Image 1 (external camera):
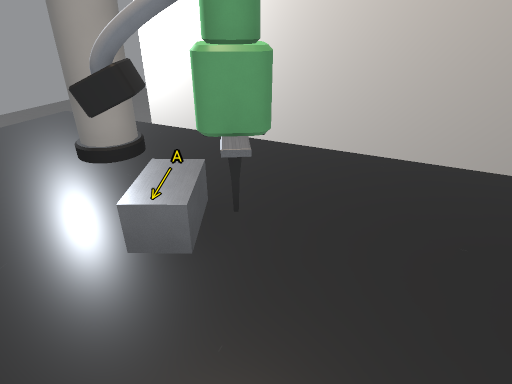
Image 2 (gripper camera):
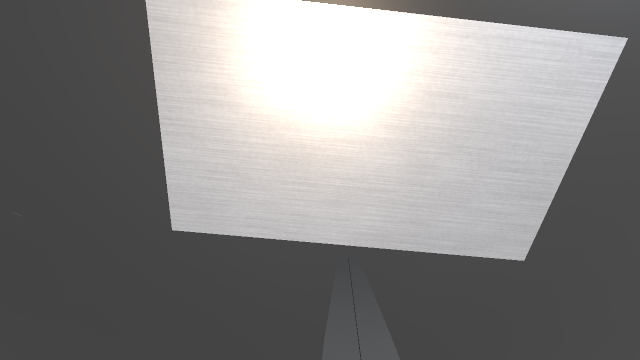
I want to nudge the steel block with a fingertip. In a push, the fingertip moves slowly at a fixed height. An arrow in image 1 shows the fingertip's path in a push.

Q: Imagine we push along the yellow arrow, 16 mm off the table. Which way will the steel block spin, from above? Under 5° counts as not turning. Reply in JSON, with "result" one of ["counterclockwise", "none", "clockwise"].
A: {"result": "counterclockwise"}
